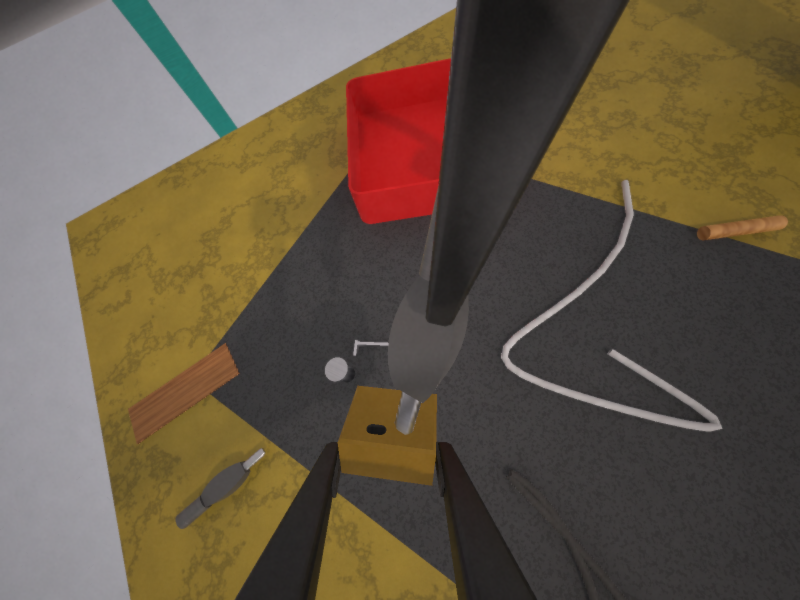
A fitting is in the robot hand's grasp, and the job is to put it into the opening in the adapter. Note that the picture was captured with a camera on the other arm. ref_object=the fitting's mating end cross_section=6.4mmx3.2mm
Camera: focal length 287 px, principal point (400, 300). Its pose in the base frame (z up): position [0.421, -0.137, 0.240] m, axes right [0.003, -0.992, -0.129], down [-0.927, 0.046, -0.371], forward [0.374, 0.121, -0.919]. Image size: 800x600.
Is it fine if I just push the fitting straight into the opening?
Not yet. Tilt the fitting's back end 9° to the left, pivoting on its tip. Roll it 24° anticlockwise, as seen from its back end. Shift the fitting 8.9 mm to the left and 9.3 mm away from the viewer. Then slide it straight in.
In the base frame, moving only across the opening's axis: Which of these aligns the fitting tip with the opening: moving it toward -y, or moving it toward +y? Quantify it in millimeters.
9.8 mm +y
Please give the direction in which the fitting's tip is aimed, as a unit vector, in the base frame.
[-0.65, 0.27, -0.71]
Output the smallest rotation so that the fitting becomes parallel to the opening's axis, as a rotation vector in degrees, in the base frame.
[-7, -2, 6]
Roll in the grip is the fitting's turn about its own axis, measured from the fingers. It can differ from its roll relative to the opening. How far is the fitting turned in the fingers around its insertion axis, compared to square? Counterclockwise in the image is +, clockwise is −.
-24°
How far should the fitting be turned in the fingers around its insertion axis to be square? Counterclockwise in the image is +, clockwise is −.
24°
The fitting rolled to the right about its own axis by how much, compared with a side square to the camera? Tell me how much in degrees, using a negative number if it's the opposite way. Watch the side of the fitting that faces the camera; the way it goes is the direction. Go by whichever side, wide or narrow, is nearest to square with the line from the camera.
-18
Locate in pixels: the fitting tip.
(402, 429)
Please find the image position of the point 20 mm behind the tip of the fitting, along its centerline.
(415, 381)
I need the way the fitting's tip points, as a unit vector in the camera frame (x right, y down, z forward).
[-0.18, 0.88, 0.44]
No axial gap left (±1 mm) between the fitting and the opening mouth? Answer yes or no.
no
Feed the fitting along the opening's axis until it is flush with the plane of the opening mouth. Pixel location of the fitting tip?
(402, 453)
